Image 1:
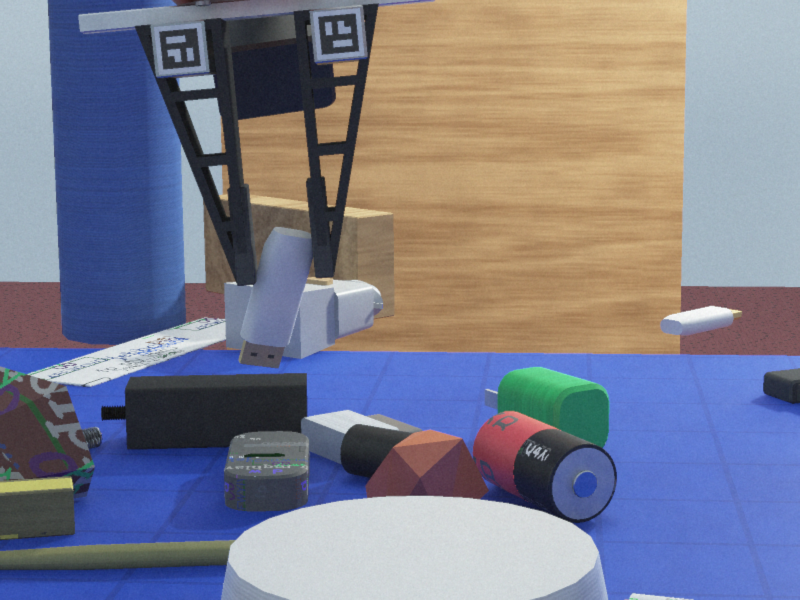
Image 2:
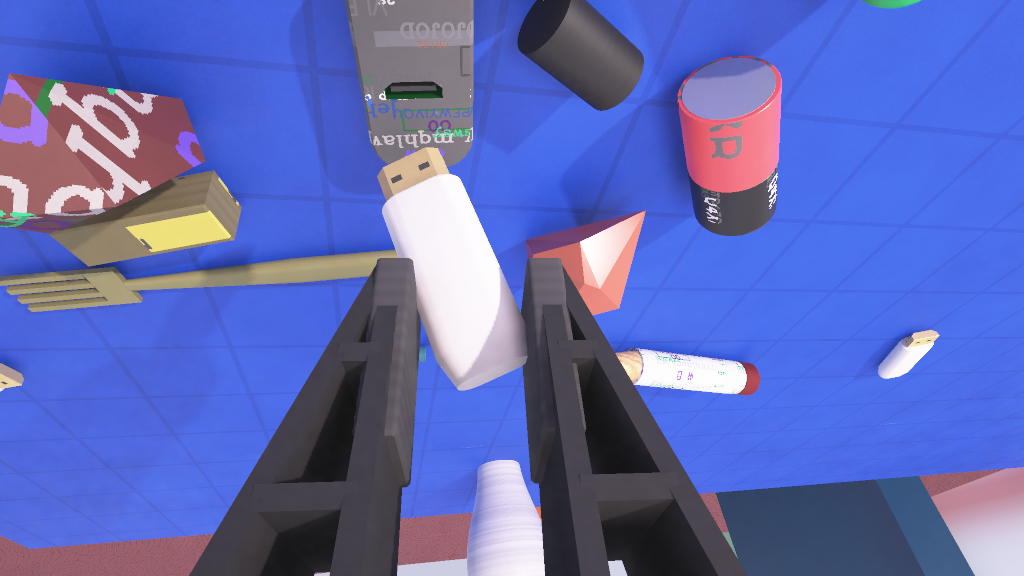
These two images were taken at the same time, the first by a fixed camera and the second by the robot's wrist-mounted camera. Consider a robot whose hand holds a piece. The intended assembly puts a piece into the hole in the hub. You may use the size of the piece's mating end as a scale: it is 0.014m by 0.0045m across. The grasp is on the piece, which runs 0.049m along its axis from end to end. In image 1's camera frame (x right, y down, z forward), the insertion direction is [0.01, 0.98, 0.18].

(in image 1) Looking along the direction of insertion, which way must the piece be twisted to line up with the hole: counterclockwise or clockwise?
clockwise

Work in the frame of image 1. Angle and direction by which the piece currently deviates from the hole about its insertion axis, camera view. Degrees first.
18° counterclockwise

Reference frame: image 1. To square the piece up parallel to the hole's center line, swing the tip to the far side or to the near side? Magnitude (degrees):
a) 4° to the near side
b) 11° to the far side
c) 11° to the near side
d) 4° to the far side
c

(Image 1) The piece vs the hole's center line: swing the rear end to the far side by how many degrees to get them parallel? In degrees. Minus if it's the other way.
11

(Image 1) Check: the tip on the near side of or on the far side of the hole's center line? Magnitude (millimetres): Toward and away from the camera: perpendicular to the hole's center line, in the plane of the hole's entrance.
4.0 mm to the far side

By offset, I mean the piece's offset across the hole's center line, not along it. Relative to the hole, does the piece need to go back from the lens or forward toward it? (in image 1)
Forward toward the lens, 4.0 mm.

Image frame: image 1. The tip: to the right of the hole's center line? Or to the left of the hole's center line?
left

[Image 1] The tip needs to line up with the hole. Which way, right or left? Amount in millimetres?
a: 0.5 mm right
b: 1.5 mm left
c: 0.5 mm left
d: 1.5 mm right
d

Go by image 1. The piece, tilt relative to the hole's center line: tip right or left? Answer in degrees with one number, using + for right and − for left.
-15

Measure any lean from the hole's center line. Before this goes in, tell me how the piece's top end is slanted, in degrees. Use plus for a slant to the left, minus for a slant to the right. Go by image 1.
-15°
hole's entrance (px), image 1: (264, 455)
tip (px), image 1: (257, 363)
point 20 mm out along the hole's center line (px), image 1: (263, 398)
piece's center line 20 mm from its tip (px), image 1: (272, 311)
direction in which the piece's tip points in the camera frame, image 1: [-0.27, 0.90, 0.33]
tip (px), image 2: (407, 162)
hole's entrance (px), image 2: (413, 90)
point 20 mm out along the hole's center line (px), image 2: (415, 142)
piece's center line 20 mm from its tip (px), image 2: (439, 239)
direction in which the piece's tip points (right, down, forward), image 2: [-0.38, -0.84, 0.38]
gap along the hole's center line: 31.3 mm
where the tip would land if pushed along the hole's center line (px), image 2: (405, 76)
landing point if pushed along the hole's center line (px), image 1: (260, 452)

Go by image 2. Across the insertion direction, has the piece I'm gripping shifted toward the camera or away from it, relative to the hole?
It has shifted toward the camera.
